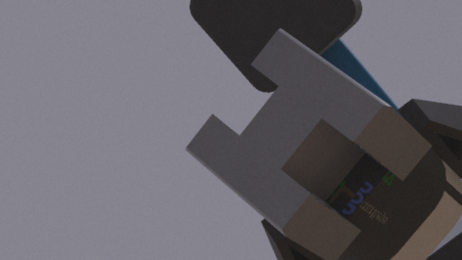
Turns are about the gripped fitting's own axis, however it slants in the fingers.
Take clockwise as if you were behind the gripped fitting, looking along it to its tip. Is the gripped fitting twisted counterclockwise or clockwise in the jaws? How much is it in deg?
clockwise, 14°
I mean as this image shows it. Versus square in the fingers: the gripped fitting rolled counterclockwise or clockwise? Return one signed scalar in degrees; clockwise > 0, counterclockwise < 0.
-14
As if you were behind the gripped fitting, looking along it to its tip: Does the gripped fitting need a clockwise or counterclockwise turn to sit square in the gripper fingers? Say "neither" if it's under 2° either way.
counterclockwise
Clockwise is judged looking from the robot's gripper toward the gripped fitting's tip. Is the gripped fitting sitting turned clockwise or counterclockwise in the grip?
clockwise
